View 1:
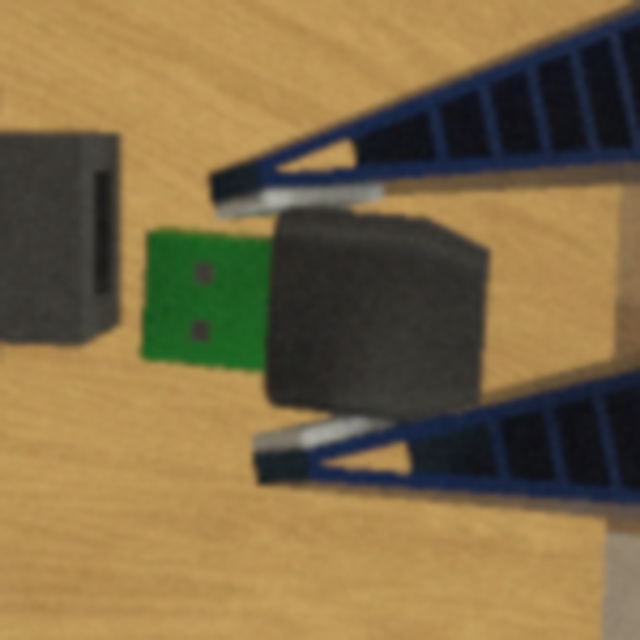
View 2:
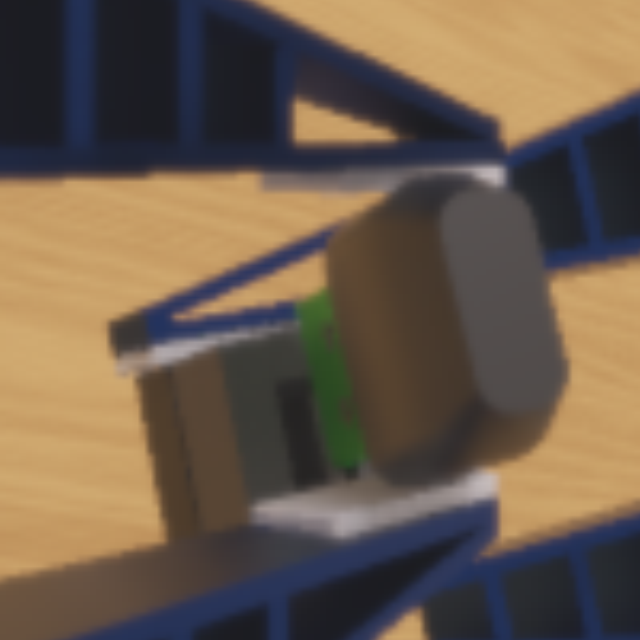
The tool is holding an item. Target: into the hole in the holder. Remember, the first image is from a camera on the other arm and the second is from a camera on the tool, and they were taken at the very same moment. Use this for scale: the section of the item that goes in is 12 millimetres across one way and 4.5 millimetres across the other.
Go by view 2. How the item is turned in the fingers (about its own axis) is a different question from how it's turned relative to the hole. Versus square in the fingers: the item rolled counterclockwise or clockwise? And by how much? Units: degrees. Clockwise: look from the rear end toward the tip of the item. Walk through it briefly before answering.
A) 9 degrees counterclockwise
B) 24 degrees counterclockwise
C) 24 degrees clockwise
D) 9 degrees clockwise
Across its tip, its midline runs from (324, 297) to (362, 462)
Square in the fingers, that would run from (337, 295) to (349, 465)
So it's rolled about 9° counterclockwise
So: A
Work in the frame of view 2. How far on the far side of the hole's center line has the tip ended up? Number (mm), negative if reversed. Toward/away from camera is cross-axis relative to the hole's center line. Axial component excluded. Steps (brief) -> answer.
View 2: tip at (343, 379), hole at (322, 458)
View 1: tip at (148, 292), hole at (102, 235)
Let g be the gap along the axis, d the offset away from view 2's camera, and s the offset downward in view 2
s ≈ -5.0 mm
In view 2 it looks 2.3 mm out along the axis: 0.3 g + 0.95 d + 0.05 s = 2.3
In view 1 it looks 4.5 mm out along the axis: 0.95 g - 0.32 d - 0.04 s = 4.5
Solving: g = 4.9 mm, d = 1.1 mm
So: 1.1
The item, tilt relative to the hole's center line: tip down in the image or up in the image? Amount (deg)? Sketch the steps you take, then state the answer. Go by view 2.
Tip at (343, 379)
30 mm back along its center line: (499, 301)
If it were straight, that would be at (505, 331)
The difference has a component of 30.8 px up in the image
At about 16.96 px/mm, that's 30.8 / 16.96 = 1.8 mm
Its rear end leans asin(1.8 / 30) = 3° that way, so its tip points down in the image
So: down, 3 degrees
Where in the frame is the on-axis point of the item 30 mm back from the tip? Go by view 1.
(475, 324)
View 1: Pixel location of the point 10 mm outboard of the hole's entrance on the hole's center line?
(204, 237)
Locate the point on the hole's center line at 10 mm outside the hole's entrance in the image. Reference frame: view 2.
(368, 448)
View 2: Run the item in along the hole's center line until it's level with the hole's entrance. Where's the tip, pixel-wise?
(322, 386)
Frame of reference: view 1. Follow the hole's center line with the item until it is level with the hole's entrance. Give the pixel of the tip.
(98, 290)
